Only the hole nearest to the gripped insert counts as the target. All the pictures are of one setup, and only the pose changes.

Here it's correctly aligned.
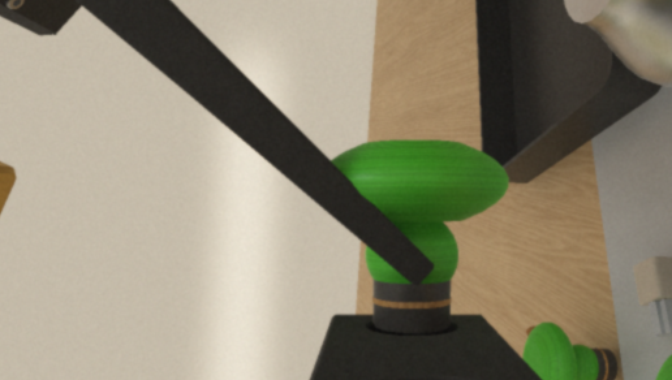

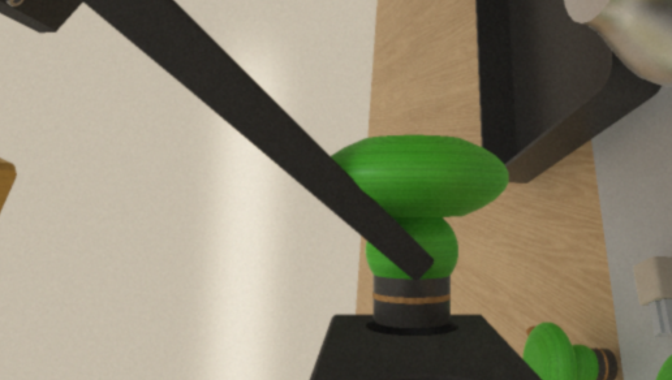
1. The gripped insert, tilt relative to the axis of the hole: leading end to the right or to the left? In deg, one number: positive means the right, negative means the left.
0

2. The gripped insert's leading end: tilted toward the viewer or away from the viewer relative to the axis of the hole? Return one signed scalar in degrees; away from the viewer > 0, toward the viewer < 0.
0

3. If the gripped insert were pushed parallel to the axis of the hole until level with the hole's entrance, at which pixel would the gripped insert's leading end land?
(411, 325)

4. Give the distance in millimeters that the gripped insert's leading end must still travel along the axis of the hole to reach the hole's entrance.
1.2 mm

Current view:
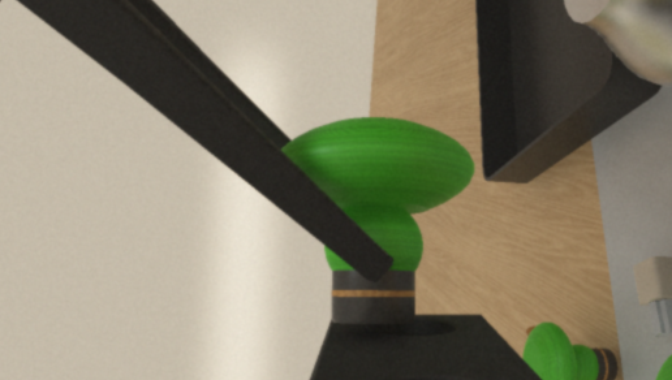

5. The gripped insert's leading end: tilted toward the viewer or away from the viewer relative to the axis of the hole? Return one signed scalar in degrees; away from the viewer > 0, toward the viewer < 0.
-9

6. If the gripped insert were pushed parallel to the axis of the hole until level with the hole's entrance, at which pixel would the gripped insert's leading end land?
(373, 336)

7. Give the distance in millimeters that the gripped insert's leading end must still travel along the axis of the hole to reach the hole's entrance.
3.2 mm

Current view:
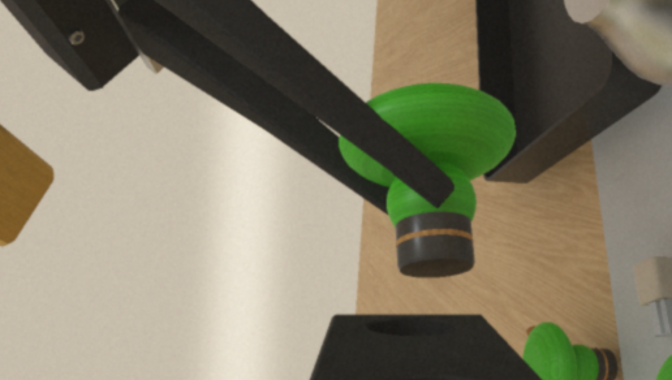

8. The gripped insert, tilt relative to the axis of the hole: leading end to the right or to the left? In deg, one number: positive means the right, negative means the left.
4

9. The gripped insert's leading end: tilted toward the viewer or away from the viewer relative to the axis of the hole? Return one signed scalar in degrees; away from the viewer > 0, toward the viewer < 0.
-21

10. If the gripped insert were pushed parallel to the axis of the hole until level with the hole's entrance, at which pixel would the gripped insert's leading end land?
(436, 325)

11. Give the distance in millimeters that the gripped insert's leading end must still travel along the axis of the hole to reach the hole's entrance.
14.0 mm

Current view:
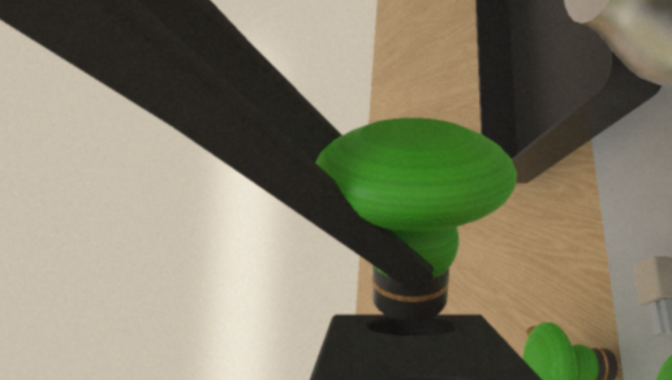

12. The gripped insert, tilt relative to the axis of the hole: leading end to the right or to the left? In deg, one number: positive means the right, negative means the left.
-2

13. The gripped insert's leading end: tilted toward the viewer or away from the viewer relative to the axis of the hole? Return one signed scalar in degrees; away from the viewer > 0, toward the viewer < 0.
23

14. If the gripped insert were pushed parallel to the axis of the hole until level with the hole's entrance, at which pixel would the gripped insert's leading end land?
(409, 321)

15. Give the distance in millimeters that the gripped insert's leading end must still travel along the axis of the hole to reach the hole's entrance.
5.3 mm
